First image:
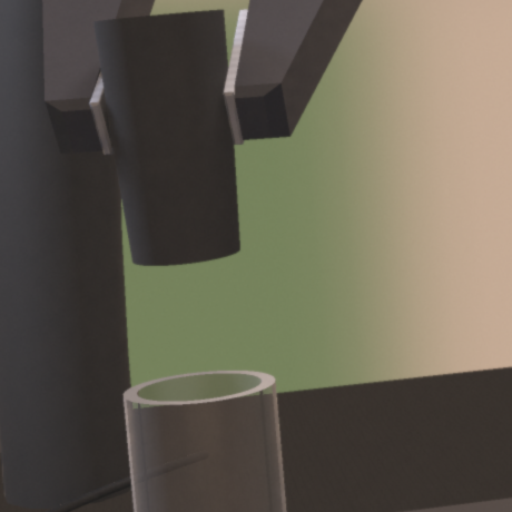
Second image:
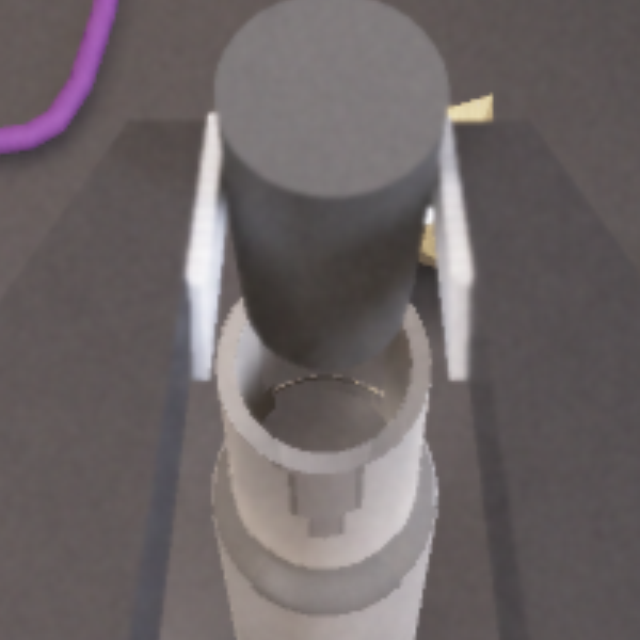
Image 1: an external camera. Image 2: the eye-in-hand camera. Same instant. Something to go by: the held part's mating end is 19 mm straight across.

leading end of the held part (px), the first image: (186,255)
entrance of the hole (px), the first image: (199,386)
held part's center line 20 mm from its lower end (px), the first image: (172,130)
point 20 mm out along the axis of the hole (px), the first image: (188,263)
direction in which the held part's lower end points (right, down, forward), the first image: [0.09, 0.99, 0.13]
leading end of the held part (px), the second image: (325,288)
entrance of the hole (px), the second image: (323,361)
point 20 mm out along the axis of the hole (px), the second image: (323,291)
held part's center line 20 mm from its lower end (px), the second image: (328,193)
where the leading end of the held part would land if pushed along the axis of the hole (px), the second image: (326,363)
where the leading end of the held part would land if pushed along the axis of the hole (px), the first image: (198,386)

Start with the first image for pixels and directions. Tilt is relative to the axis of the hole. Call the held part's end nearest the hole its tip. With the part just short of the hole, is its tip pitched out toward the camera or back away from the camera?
Back away from the camera

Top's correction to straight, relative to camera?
3° away from the camera.

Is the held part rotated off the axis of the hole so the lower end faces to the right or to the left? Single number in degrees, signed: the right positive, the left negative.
1

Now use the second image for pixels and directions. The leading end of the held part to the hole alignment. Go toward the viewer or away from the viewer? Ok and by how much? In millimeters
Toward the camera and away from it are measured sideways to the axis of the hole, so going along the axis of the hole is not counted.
0.2 mm away

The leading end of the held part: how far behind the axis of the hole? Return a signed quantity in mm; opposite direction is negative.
-0.2
